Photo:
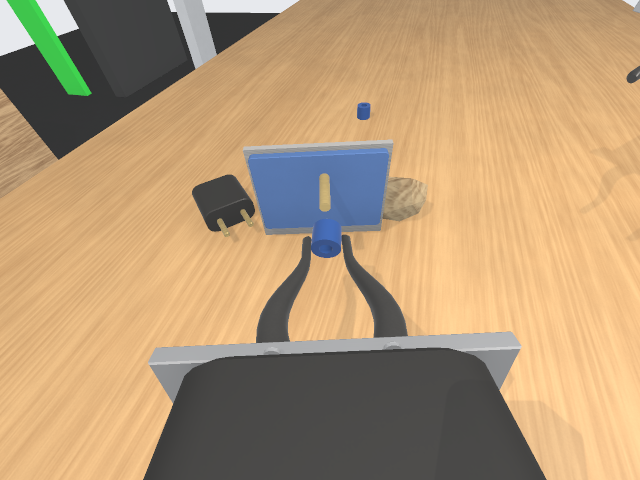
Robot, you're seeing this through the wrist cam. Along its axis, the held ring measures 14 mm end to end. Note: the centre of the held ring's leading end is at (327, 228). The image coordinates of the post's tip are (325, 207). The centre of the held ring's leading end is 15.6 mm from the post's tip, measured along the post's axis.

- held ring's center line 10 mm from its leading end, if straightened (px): (327, 242)
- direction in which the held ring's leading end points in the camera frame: [0.07, -0.78, 0.62]
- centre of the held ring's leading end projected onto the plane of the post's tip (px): (326, 208)
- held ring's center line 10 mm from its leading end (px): (326, 242)
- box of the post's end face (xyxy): [319, 203, 330, 211]
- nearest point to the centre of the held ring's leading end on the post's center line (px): (325, 227)
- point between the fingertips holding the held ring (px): (326, 238)
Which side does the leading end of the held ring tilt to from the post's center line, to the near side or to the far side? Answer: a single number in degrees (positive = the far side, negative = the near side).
-3
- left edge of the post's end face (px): (319, 207)
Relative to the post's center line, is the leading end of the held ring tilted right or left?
right
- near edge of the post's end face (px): (324, 203)
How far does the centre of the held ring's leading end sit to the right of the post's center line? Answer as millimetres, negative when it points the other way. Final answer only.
1.0
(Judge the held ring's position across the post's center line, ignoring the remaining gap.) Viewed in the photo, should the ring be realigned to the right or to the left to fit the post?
Left
